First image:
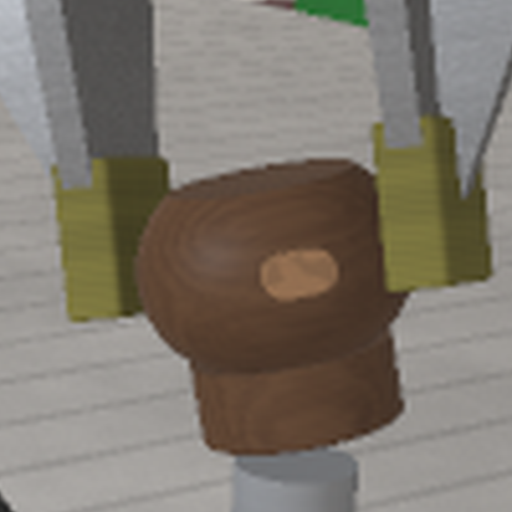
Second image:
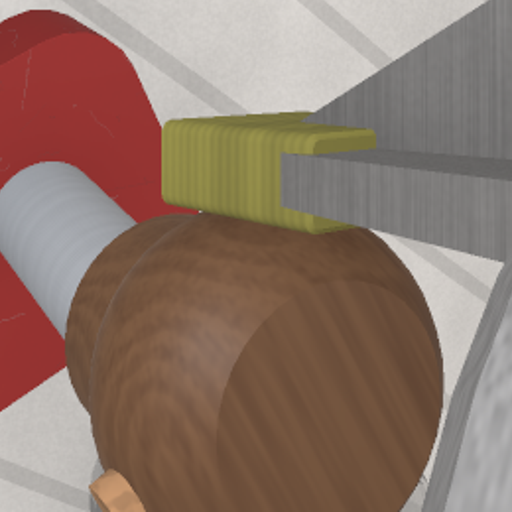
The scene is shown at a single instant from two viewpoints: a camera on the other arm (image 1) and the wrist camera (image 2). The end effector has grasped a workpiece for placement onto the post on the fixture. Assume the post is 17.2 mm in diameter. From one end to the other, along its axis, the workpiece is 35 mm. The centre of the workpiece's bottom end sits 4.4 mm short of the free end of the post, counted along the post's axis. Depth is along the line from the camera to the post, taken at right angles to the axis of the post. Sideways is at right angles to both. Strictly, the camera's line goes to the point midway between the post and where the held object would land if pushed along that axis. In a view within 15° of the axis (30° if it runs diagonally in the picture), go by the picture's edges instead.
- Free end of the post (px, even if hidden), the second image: (134, 315)
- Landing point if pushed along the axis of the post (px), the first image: (302, 455)
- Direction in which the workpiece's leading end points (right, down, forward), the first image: [0.17, 0.96, 0.24]
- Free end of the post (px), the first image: (296, 462)

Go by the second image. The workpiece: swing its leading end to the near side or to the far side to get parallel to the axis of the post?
Near side

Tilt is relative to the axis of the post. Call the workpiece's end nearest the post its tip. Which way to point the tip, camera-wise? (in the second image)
Toward the camera.

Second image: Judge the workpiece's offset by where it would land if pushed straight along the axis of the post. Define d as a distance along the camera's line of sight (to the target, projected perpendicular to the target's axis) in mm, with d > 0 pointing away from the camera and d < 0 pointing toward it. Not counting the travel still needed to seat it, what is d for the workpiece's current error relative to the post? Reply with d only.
2

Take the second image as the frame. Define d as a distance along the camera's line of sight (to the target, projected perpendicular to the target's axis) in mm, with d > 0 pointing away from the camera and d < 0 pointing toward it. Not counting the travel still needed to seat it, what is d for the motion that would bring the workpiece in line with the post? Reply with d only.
-2
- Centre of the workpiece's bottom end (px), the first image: (303, 424)
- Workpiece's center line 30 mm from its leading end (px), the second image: (307, 402)
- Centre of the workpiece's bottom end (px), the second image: (171, 327)
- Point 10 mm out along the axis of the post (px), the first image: (300, 392)
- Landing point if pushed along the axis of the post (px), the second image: (156, 310)

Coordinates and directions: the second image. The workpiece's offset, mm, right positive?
2 mm

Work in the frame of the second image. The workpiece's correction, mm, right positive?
-2 mm

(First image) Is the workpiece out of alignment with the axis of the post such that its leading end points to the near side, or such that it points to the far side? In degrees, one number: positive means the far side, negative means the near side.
-4

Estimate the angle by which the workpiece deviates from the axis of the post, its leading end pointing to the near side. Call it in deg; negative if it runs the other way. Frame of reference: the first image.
4
